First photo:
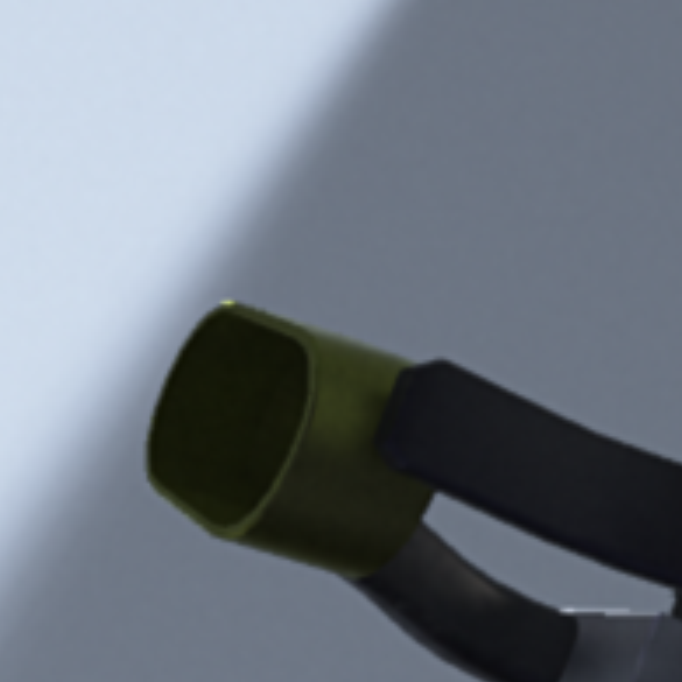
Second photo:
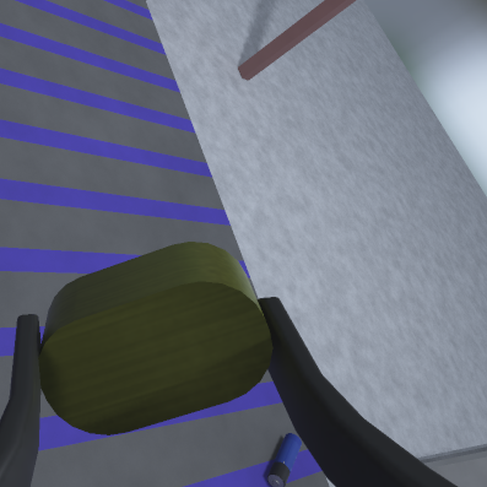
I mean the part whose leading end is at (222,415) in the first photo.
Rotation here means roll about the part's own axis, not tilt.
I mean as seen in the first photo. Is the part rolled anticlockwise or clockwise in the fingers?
clockwise
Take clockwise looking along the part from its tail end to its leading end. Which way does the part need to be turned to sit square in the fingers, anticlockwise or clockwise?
clockwise
